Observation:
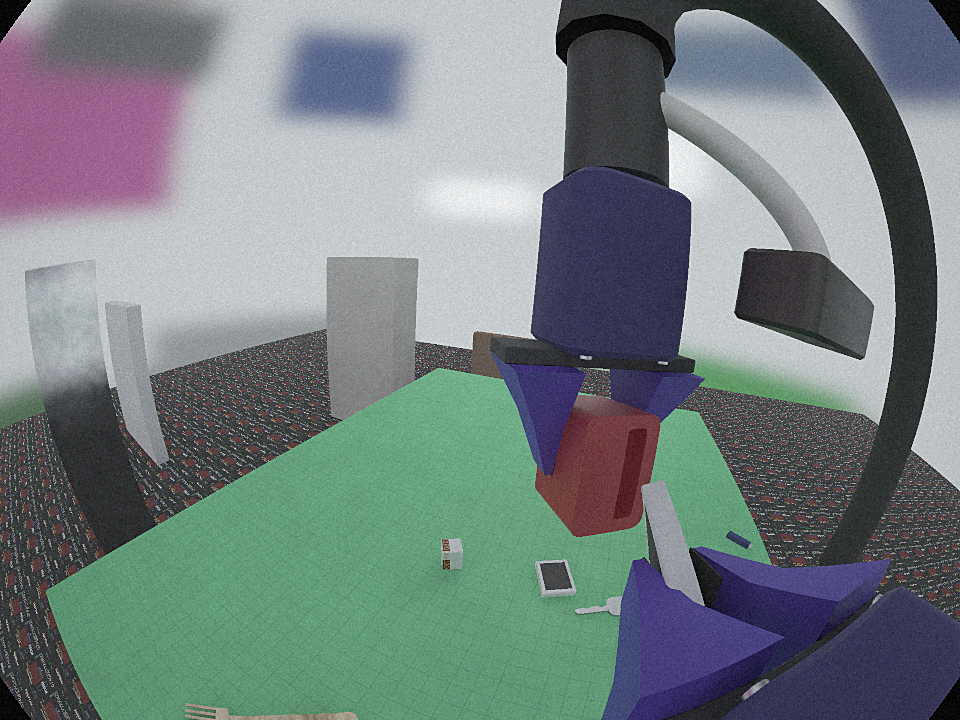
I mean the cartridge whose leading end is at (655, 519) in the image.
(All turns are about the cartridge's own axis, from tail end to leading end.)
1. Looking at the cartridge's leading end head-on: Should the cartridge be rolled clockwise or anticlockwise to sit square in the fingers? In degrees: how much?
anticlockwise, 23°

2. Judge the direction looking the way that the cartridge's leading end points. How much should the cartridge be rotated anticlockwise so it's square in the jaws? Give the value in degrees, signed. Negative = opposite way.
-23

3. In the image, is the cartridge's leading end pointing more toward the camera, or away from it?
away
